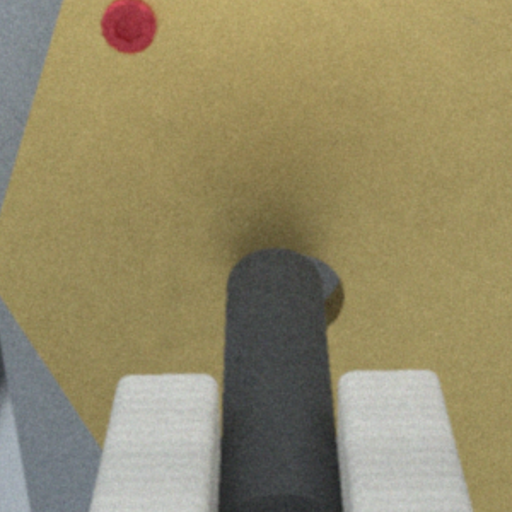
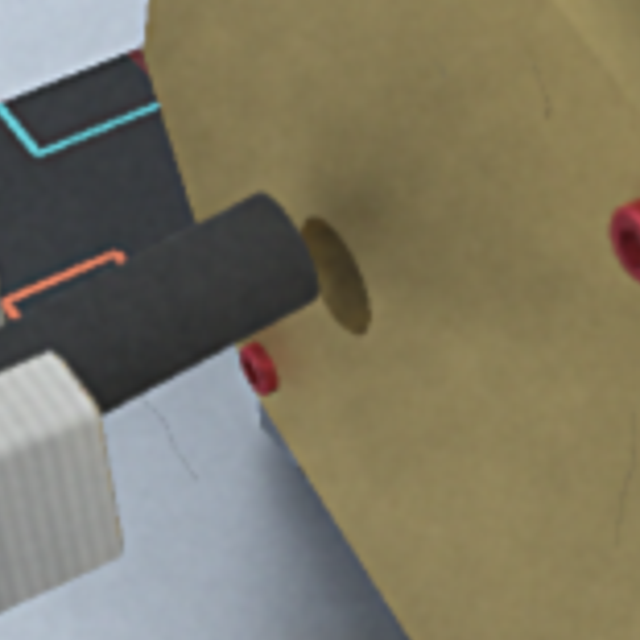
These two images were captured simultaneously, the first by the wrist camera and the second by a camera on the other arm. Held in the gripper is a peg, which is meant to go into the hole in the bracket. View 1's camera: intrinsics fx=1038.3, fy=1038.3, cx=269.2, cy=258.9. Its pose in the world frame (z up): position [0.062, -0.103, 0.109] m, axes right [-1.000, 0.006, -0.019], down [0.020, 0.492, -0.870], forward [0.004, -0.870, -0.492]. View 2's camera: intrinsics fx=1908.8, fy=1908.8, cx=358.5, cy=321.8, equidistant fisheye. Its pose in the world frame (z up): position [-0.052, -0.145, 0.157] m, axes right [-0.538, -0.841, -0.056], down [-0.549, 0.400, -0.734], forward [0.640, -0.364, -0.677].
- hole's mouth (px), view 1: (295, 297)
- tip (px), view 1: (274, 288)
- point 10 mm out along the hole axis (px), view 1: (297, 345)
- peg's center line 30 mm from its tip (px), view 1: (279, 482)
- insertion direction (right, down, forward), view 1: [-0.01, -0.49, 0.87]
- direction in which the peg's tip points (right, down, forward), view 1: [-0.01, -0.55, 0.83]
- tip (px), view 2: (285, 247)
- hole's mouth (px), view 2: (335, 276)
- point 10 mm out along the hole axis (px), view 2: (238, 321)
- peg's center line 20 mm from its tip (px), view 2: (87, 352)
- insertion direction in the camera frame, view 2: [0.84, -0.40, 0.36]
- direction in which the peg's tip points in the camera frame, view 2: [0.83, -0.46, 0.32]
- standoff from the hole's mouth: 3 mm
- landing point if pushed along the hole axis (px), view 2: (318, 232)
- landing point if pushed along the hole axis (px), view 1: (274, 273)

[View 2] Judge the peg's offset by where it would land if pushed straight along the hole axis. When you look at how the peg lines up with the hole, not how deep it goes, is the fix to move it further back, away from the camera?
Yes

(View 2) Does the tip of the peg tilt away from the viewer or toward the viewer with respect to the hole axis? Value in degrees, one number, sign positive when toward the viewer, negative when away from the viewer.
+3

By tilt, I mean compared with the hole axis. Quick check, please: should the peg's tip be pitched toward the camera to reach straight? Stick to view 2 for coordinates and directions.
No

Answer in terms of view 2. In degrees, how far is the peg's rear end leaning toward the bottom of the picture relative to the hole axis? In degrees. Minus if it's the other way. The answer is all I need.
+3

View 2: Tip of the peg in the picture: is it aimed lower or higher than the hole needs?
higher

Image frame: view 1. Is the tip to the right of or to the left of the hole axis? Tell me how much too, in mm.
left, 2 mm
